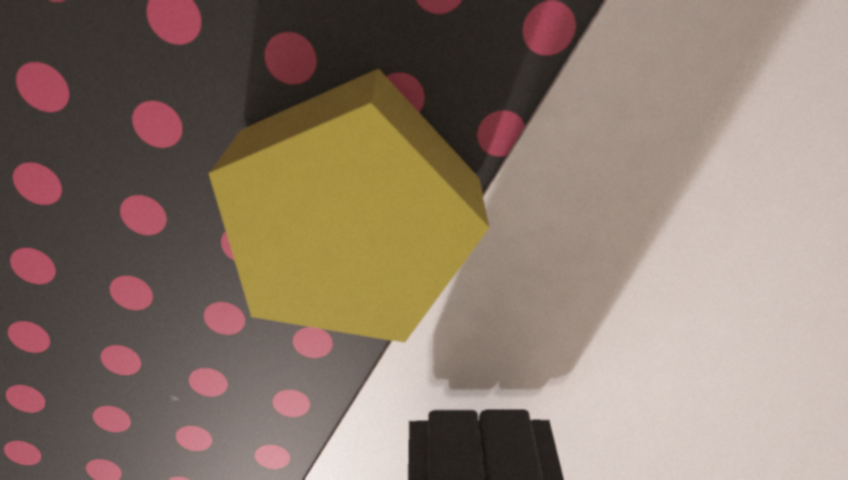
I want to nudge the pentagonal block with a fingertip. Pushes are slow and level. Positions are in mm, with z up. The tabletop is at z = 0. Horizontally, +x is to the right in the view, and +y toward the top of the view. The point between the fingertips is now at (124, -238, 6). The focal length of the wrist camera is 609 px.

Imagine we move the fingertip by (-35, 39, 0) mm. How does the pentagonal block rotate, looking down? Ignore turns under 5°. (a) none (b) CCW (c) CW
c
